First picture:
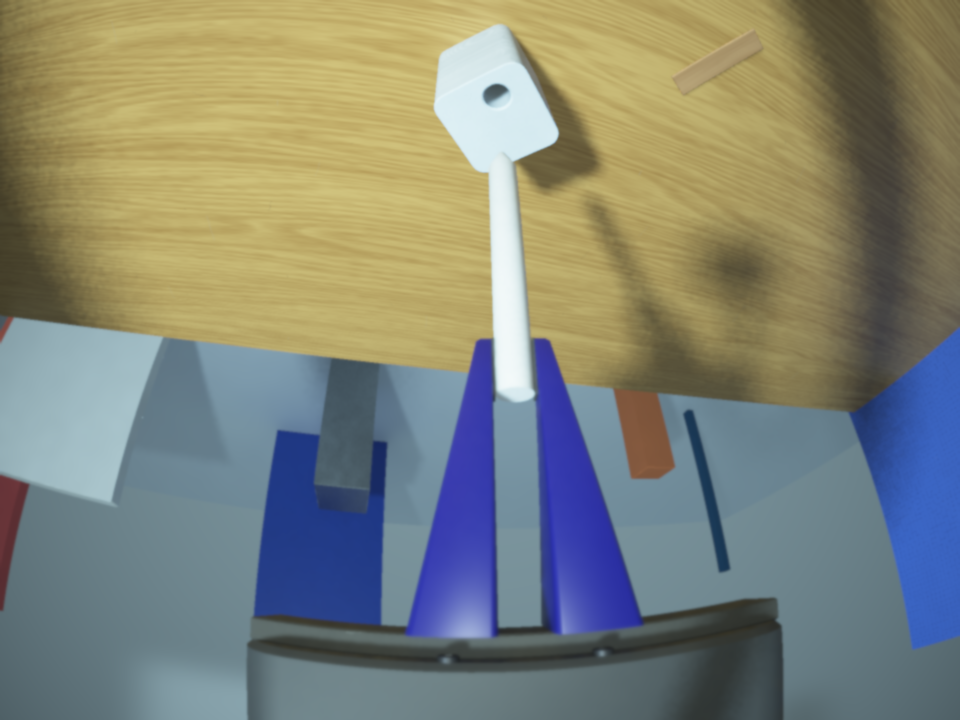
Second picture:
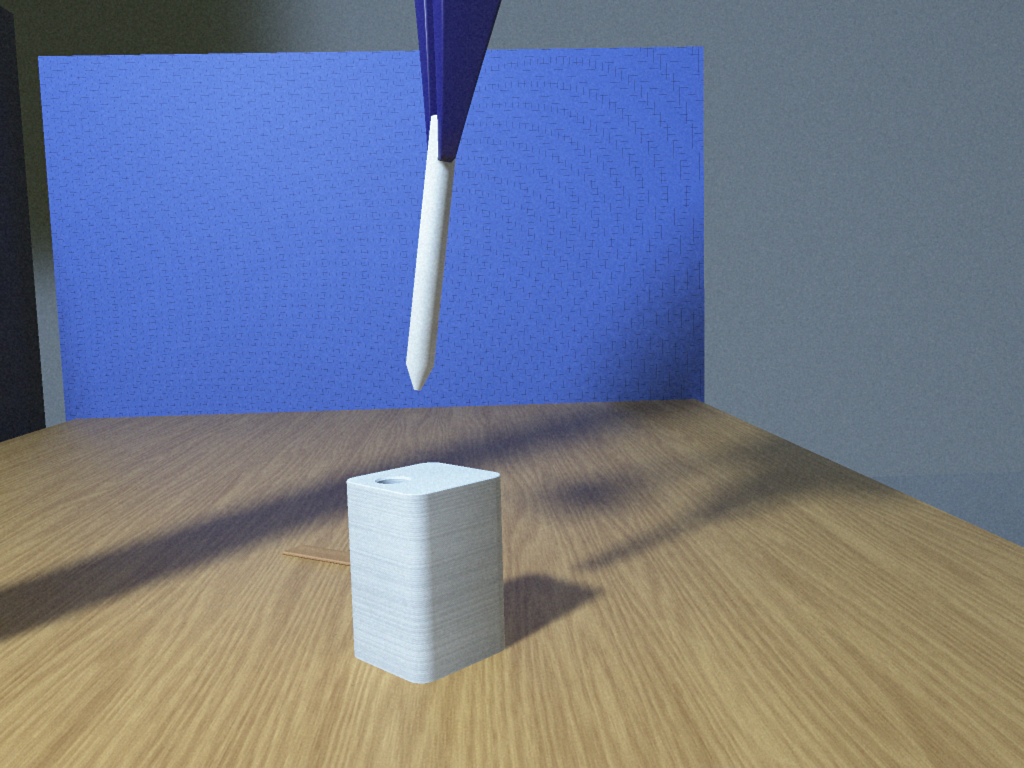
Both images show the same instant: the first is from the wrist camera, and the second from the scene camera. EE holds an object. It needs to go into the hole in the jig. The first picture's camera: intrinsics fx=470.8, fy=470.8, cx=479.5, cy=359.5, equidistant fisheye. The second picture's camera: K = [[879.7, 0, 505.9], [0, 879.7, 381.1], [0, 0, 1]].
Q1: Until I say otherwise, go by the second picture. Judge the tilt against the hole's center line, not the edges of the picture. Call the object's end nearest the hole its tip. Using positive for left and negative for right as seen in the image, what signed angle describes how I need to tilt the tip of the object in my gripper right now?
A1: -7.9°

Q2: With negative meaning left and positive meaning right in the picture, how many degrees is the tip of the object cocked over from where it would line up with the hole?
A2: -7.9°

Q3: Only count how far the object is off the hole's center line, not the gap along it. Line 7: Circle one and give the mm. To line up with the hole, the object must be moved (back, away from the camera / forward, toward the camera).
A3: Forward, toward the camera, 2 mm

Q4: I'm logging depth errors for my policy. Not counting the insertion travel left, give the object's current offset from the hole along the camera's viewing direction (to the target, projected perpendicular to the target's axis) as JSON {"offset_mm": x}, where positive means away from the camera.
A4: {"offset_mm": 2}

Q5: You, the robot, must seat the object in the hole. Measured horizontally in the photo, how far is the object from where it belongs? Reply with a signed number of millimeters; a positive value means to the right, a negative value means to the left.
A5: +11 mm
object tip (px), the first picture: (501, 154)
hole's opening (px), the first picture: (497, 97)
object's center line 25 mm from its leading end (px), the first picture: (504, 195)
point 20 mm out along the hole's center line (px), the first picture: (500, 115)
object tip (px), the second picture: (417, 389)
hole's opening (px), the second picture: (393, 480)
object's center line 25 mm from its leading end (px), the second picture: (424, 325)
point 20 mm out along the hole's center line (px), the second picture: (391, 428)
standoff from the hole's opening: 35 mm
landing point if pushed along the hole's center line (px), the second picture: (420, 477)
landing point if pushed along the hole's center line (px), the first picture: (495, 117)
